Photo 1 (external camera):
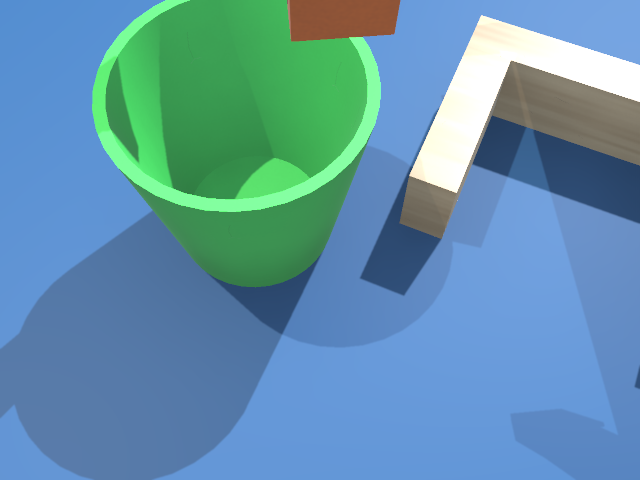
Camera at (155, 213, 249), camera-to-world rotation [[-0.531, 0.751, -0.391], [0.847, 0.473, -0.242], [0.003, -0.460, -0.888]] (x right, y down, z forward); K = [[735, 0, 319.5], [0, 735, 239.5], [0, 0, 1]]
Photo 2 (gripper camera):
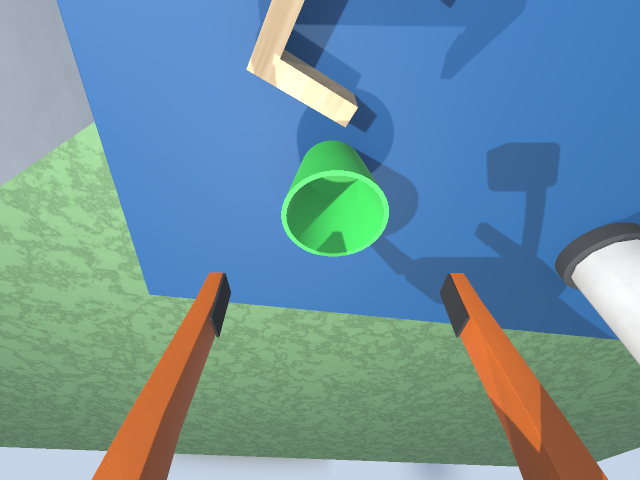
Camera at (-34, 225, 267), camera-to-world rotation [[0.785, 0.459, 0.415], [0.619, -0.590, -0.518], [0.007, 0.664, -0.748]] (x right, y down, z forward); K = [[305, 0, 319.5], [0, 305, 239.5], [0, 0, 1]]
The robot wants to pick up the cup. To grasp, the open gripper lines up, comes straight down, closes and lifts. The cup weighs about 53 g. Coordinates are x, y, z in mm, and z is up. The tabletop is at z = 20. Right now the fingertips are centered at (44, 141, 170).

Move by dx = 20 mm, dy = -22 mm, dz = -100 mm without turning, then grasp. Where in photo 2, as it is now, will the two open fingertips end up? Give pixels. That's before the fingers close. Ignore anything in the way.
(265, 210) and (396, 211)

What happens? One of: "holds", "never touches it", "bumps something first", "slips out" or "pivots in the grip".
holds

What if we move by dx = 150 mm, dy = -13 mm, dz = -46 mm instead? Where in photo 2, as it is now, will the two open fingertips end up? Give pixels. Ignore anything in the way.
(398, 320) and (524, 320)

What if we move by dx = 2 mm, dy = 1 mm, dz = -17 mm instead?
(239, 258) and (436, 258)
